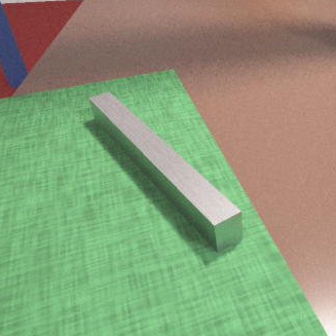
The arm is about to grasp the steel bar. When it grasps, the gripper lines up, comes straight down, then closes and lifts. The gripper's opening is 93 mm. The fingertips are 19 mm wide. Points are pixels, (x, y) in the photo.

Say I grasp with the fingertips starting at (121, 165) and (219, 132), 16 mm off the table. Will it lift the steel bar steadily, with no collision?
Yes
